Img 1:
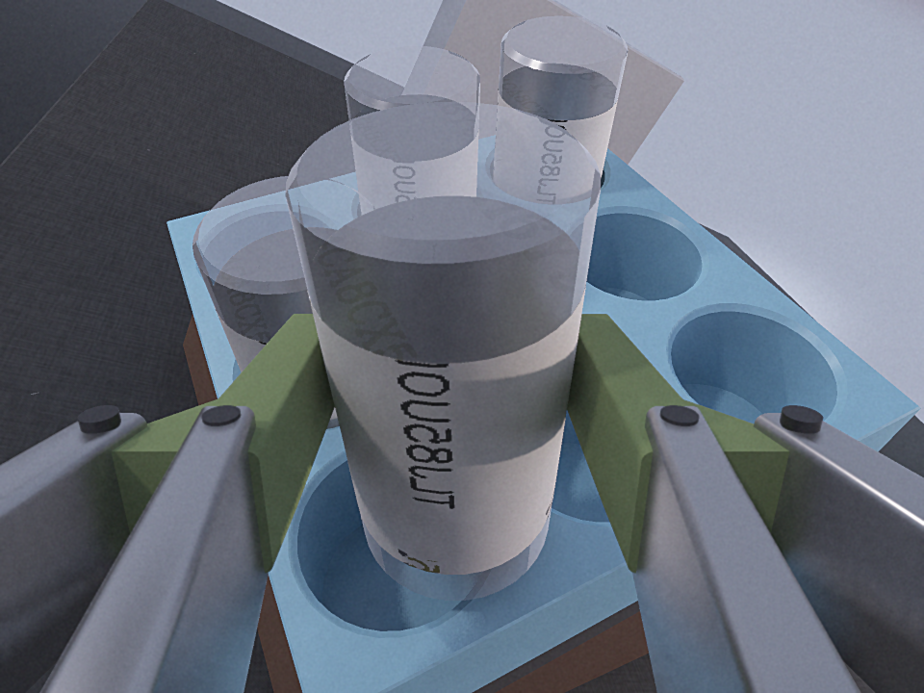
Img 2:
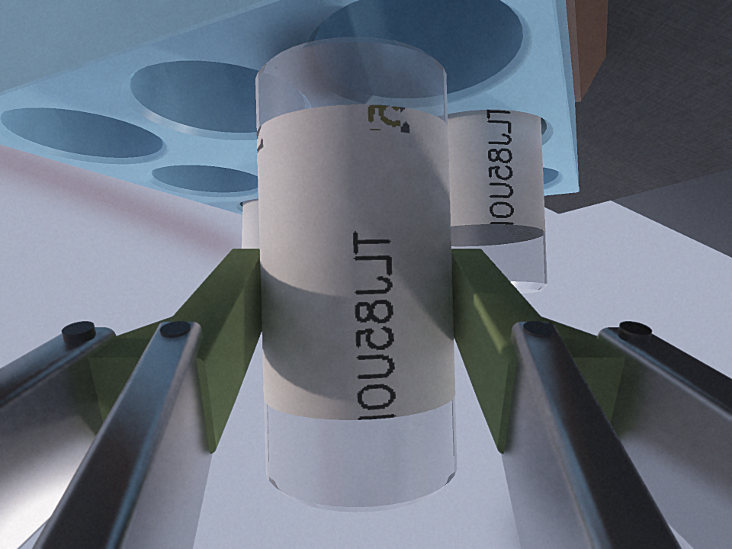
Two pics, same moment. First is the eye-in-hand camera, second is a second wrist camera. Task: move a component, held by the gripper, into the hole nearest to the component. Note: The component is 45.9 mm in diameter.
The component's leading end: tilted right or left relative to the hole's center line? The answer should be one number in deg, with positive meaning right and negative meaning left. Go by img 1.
+1

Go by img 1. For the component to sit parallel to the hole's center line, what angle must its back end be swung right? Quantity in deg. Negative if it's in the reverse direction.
+1

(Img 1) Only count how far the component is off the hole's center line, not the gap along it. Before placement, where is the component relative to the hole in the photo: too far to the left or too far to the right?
It's too far to the right.

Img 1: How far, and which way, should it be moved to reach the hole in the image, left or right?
15.8 mm left

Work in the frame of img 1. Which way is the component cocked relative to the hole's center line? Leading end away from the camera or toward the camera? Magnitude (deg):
toward, 6°

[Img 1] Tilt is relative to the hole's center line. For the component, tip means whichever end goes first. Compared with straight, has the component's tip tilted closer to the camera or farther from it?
Closer to the camera.
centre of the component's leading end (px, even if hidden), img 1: (456, 513)
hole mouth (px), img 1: (394, 525)
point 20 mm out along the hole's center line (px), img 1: (388, 487)
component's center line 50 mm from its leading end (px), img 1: (450, 376)
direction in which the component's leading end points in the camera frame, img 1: [0.03, 0.73, 0.68]
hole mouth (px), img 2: (415, 60)
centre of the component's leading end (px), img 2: (350, 77)
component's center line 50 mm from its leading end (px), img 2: (356, 282)
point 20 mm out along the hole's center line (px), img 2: (416, 140)
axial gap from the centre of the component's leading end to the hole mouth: 3.5 mm
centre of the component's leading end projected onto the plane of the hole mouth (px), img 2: (350, 64)
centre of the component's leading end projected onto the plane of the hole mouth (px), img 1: (456, 519)

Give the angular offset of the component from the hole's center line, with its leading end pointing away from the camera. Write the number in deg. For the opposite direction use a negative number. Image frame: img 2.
-6

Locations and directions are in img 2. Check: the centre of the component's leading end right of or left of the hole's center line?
left
